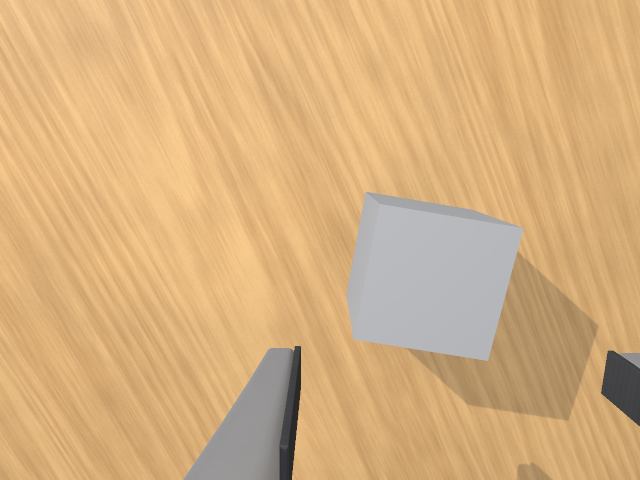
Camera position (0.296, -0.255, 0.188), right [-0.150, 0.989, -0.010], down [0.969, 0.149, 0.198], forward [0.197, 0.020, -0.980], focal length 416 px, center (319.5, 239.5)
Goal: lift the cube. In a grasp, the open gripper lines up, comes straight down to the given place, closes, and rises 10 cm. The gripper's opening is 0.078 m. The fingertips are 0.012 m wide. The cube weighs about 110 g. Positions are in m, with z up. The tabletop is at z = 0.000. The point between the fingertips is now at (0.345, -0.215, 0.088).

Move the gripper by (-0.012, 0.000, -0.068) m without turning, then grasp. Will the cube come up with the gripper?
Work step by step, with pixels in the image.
Open fingertips: (315, 259) and (504, 261)
Their height above the table: 0.020 m
Way in: clear.
The fingers overlap it by 0.029 m from their tips.
Width at the pads: 0.050 m
Once gripped, the pads press on it about 5° from head-on.
Weight: about 110 g
Center of mass: (420, 266), 0.002 m horizontally from the middle of where it's gripped
The pads can hold that.
Answer: Yes.
